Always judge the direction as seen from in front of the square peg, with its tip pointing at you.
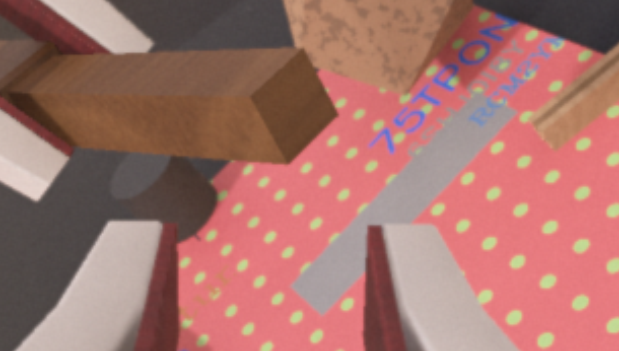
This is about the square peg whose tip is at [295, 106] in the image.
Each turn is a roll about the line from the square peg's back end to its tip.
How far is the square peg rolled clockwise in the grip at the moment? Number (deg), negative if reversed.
14
